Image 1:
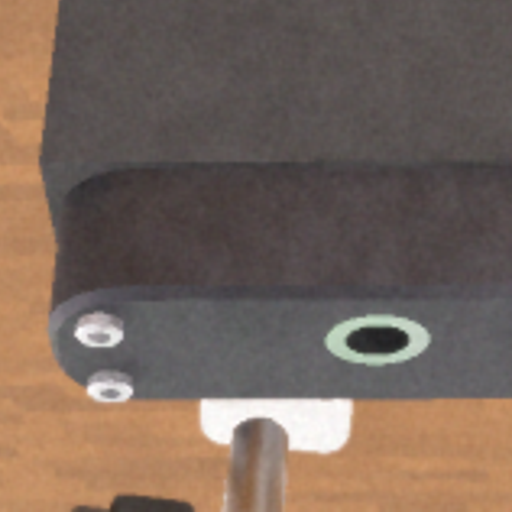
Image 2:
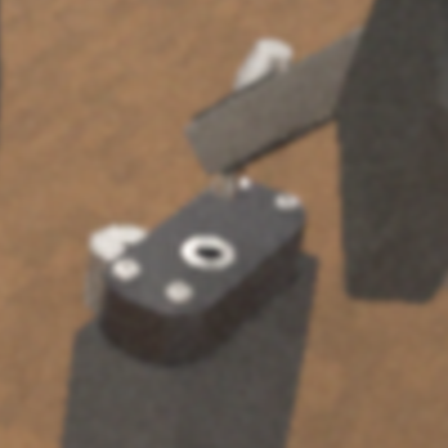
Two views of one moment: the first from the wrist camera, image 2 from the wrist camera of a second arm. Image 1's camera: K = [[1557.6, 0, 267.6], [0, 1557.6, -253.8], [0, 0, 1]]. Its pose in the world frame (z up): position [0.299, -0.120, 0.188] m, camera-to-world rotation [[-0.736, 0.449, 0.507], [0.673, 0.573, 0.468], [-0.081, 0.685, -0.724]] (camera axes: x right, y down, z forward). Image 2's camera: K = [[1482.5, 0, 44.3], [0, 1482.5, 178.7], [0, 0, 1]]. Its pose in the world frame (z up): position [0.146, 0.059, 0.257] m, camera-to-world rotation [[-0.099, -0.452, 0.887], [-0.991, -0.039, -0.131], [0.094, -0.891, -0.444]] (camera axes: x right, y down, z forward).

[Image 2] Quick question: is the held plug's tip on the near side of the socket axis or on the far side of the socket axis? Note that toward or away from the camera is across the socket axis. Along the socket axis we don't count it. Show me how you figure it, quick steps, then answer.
Image 2: leading end at (222,194), socket at (208,252)
Image 1: leading end at (261,428), socket at (377,339)
Let g be the gap along the axis, d the offset away from image 2's camera, and s the offset to the right in image 2
s ≈ 1.3 mm
In image 2 it looks 11.9 mm out along the axis: 0.85 g + 0.53 d = 11.9
In image 1 it looks -11.3 mm across the axis (right is positive): -0.92 d - 0.4 s = -11.3
Solving: g = 6.7 mm, d = 11.7 mm
So: Far side
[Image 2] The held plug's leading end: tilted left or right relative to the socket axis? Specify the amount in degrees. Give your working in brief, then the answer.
Leading end at (222,194)
30 mm back along its center line: (268,64)
If it were straight, that would be at (239,58)
The difference has a component of 29.8 px right
At about 5.33 px/mm, that's 29.8 / 5.33 = 5.6 mm
Its tail end leans asin(5.6 / 30) = 11° that way, so its leading end points left
So: Left, 11 degrees
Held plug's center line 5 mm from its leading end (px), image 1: (256,478)
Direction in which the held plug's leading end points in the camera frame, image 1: [0.09, -0.55, 0.83]
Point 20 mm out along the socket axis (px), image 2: (219,163)
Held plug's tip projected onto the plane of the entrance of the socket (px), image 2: (218,222)
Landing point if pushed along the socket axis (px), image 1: (261,360)
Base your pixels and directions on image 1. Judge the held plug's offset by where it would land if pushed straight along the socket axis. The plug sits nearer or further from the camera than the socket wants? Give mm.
Further, 3.9 mm.
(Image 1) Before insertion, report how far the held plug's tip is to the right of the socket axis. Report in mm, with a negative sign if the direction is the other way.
-11.2
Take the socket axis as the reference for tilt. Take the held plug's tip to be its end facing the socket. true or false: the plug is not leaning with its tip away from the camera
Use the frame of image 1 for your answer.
false
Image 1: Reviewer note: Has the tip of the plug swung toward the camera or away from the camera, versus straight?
The tip has swung 10° away from the camera.
